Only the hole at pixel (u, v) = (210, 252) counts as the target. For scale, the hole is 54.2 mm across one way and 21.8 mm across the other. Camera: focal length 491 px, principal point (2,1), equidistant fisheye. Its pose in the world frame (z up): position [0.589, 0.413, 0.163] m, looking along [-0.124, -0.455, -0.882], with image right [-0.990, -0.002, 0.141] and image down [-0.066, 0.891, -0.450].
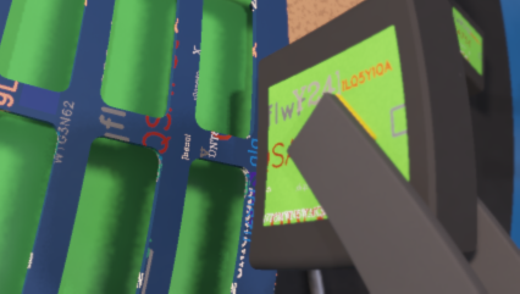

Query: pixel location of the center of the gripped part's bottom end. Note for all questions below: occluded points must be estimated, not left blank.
(283,163)
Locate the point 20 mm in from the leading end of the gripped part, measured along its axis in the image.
(344,146)
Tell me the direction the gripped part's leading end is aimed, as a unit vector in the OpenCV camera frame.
[-0.22, 0.42, 0.88]
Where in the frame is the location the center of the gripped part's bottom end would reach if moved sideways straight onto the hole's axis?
(273,250)
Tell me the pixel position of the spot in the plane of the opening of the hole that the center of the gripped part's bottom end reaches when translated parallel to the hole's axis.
(221,181)
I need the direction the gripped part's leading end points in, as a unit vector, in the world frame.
[0.08, -0.02, -1.00]
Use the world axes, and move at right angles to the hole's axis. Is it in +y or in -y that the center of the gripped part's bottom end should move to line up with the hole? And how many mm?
+y, 21 mm
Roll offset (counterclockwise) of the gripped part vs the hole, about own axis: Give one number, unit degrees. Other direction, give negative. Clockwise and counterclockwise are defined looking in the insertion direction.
2.2
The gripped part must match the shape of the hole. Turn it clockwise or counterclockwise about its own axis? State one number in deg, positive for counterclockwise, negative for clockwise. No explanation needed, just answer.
-2.2
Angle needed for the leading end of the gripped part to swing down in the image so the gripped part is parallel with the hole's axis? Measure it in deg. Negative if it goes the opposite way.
1.3
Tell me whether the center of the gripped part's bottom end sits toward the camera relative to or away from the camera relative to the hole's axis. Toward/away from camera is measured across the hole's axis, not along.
away
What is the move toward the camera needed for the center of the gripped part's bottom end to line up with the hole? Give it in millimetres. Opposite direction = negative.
6
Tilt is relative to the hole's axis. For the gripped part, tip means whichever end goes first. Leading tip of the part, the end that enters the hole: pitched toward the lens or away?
Toward the lens
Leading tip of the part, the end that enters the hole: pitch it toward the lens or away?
Away
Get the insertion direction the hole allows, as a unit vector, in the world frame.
[0.00, 0.00, -1.00]
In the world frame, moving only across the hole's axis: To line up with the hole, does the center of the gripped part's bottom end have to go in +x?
yes
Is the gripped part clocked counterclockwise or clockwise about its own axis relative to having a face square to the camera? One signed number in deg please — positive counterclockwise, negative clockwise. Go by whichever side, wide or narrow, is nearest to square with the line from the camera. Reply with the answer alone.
-17.3
